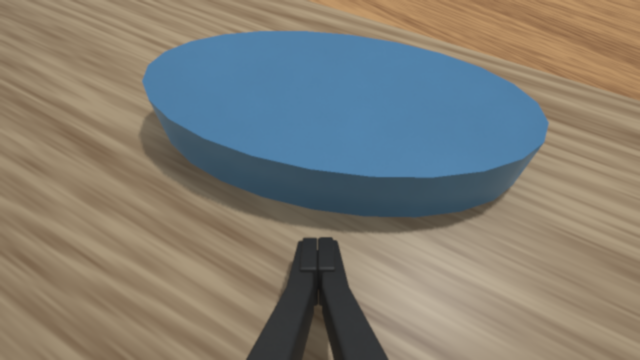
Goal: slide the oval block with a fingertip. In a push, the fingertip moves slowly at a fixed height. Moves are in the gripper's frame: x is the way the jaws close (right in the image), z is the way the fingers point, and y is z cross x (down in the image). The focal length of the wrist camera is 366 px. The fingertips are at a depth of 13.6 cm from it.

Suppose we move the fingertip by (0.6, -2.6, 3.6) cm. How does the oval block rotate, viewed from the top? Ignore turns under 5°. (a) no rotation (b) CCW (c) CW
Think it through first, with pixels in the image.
The push goes from (318, 254) to (329, 160).
In the image, it goes mostly up.
The center of mass is at (332, 115). Projected to the push's height, it's at (332, 126).
The push's line passes through the center of mass.
Pushing up, through the center of mass, slides it with almost no turn.
Answer: a
